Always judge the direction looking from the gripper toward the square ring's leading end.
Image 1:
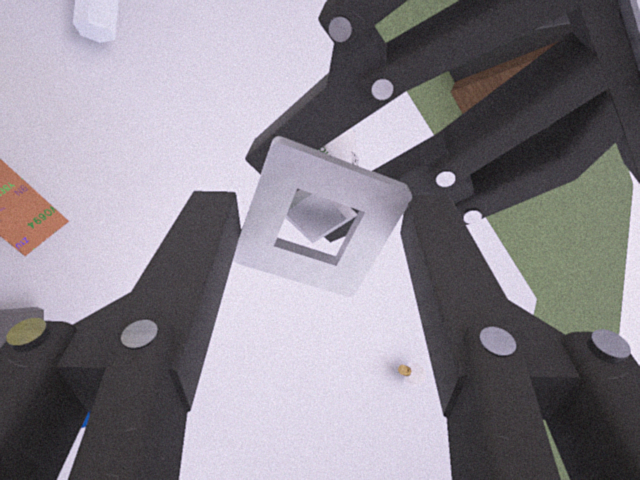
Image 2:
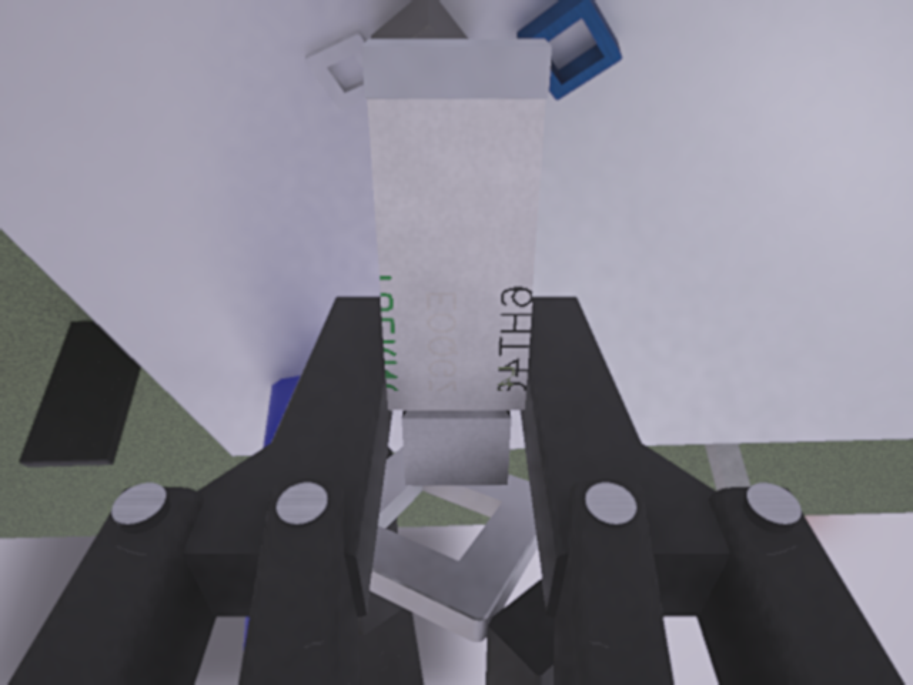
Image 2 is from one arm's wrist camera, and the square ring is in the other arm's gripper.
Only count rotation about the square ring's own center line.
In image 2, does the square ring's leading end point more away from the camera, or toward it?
Toward

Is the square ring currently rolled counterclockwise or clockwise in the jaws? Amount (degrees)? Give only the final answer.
21.2° clockwise

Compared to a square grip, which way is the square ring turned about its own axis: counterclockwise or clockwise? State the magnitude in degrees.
21.2° clockwise
